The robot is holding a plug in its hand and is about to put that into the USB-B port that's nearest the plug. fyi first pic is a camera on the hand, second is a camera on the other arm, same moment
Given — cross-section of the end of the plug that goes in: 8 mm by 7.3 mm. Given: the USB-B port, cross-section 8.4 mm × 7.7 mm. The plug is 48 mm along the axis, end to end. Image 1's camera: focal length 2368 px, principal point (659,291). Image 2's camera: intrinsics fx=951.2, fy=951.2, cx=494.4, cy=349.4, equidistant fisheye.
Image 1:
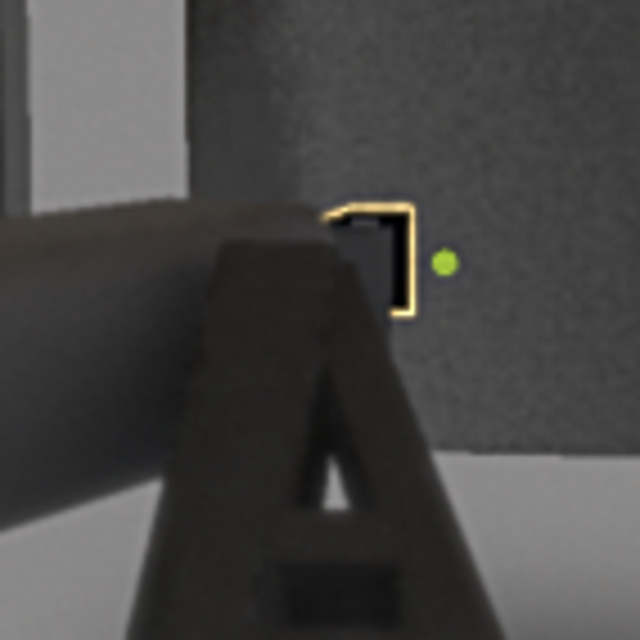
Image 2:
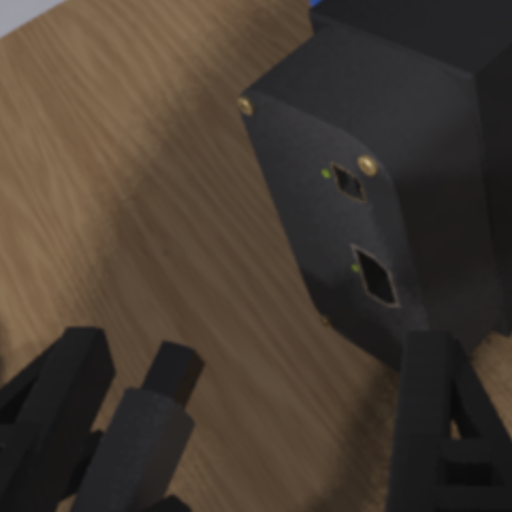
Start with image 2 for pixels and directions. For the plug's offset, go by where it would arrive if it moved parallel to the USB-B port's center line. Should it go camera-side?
Yes.

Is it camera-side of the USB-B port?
No.

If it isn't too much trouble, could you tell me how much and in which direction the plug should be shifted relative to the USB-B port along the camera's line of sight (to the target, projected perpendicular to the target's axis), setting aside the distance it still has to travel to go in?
8 mm toward the camera

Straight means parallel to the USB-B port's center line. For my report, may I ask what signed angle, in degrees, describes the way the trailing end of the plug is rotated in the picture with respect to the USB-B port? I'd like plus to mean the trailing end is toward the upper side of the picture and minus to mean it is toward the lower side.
-18°

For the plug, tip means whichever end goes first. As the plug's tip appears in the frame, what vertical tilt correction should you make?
Tip tilted down

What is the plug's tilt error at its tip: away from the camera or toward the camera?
The tip is off by 10° away from the camera.

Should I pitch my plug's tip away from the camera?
No.

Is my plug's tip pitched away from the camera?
Yes.

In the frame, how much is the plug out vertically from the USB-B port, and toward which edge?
2 mm, toward the bottom edge
